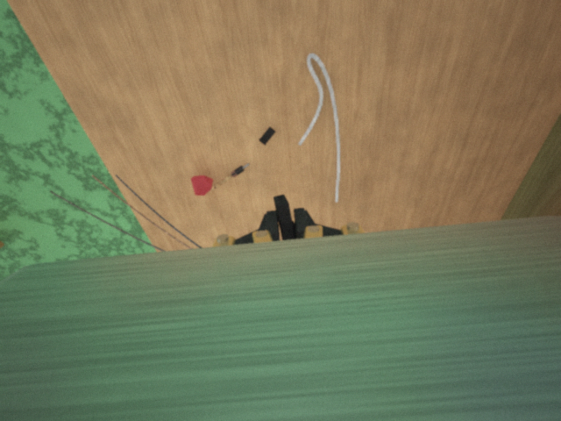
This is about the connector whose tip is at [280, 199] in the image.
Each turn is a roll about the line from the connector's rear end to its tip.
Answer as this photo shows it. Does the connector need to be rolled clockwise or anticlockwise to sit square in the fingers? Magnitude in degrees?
Clockwise, 8 degrees
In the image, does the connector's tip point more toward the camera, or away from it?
Toward
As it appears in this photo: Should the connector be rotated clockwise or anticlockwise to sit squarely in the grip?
Clockwise
